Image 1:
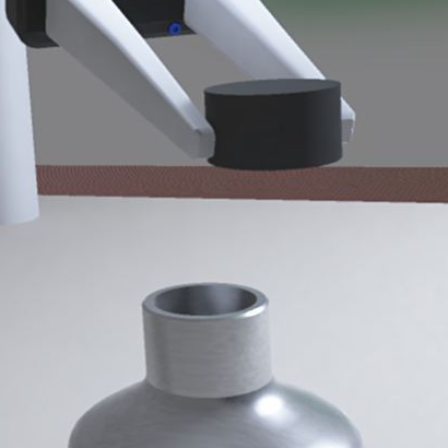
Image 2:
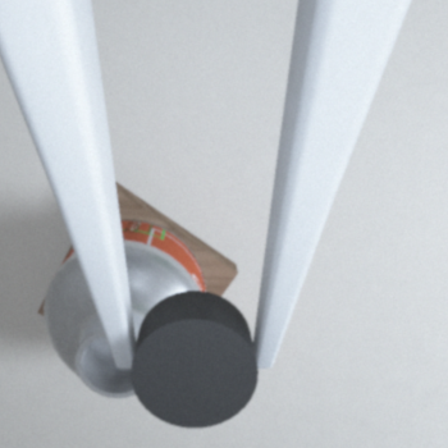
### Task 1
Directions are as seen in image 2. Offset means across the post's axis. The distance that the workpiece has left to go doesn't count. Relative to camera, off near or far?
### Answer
Near
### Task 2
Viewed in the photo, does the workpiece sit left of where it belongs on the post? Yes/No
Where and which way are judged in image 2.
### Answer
No
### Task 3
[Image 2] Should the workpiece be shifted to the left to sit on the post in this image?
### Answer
Yes
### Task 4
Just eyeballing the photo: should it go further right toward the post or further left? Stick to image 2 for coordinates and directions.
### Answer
It should go further left.
